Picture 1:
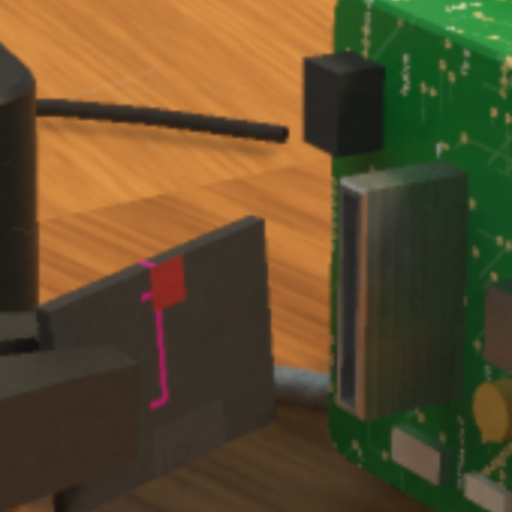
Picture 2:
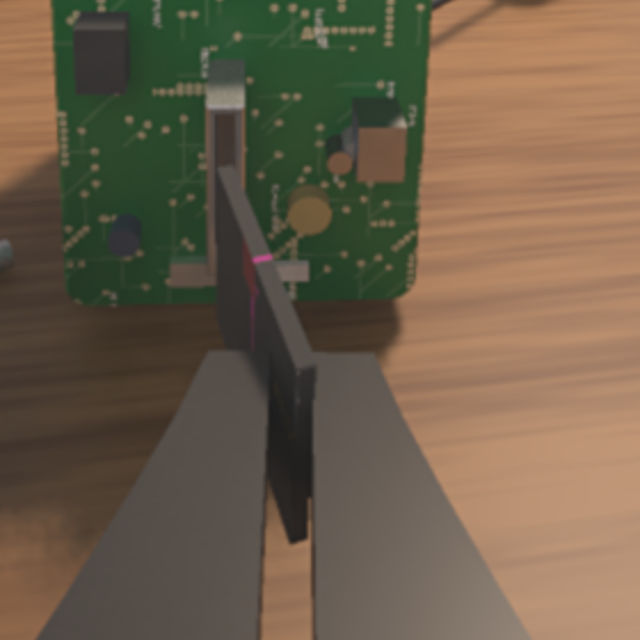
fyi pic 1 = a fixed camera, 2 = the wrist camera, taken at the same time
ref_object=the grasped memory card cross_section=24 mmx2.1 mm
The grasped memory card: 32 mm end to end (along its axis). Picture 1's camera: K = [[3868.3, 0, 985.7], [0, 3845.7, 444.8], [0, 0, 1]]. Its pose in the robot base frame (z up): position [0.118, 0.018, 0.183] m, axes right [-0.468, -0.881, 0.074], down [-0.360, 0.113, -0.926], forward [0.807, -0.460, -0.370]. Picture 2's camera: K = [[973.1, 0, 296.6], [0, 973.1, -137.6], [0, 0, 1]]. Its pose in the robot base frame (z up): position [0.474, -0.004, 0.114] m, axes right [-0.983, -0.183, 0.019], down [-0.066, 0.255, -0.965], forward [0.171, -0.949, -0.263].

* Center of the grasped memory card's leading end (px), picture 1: [265, 317]
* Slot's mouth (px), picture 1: [349, 300]
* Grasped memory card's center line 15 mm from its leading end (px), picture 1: [167, 362]
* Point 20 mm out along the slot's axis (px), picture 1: [191, 332]
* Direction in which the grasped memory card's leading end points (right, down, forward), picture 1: [0.55, -0.34, 0.76]
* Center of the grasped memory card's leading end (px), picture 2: [224, 243]
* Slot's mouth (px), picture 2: [225, 193]
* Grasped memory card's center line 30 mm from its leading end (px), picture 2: [296, 442]
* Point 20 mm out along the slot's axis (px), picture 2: [222, 291]
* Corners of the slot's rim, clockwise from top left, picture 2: [215, 114], [235, 114], [235, 269], [215, 269]
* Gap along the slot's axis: 11 mm
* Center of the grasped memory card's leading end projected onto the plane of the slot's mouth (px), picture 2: [225, 193]
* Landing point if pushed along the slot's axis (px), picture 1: [349, 300]

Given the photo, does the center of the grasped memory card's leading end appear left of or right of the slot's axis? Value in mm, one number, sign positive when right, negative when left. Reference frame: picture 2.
0

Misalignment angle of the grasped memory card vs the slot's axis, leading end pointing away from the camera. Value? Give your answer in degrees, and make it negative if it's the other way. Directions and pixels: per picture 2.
-4

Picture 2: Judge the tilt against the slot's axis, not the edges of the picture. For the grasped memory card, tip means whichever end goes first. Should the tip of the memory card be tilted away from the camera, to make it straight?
Yes

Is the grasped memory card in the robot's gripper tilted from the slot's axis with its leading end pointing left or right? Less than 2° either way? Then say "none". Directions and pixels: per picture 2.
Left

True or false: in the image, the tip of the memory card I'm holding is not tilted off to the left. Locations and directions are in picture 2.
False

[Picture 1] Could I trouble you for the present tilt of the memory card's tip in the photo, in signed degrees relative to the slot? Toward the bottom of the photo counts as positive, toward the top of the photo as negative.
-10°

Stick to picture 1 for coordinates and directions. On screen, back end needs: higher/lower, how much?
Higher, 10°
